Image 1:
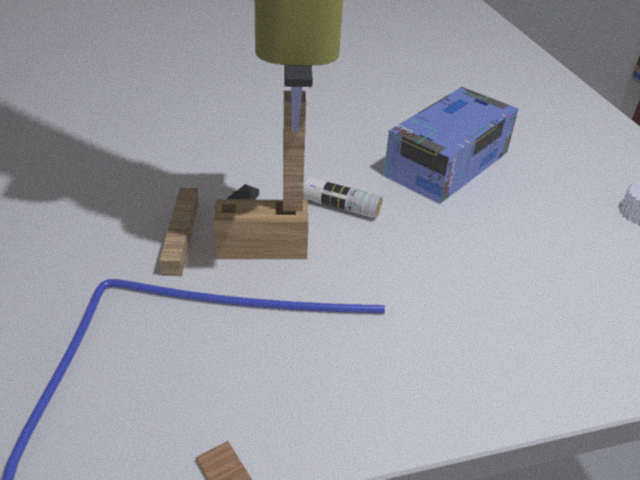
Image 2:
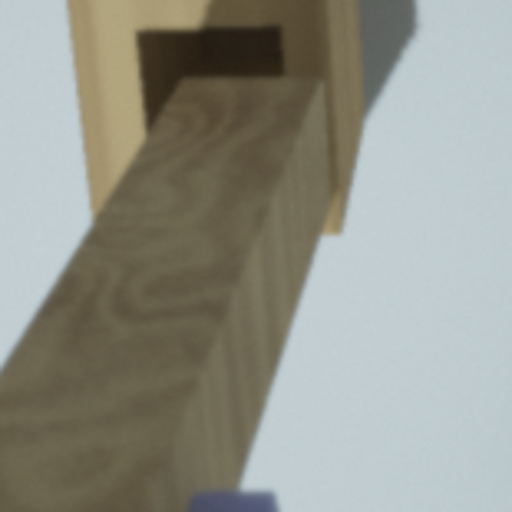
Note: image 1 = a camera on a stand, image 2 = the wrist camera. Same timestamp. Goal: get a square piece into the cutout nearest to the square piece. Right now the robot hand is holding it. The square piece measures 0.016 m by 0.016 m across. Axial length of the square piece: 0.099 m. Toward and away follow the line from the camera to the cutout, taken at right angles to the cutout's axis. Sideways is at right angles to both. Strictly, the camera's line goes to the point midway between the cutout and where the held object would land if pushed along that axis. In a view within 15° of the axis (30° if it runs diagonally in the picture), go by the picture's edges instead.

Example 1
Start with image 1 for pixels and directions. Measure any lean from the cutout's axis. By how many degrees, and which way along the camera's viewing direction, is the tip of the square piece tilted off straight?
2° away from the camera

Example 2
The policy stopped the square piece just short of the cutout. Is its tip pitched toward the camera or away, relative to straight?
Its tip is pitched away from the camera.

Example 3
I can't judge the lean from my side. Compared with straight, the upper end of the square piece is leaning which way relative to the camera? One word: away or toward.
toward

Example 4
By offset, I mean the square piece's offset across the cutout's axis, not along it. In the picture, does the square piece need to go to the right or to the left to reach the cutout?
It needs to go to the left.

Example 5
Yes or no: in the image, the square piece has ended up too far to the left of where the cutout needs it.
No

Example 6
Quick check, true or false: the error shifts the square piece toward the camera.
False
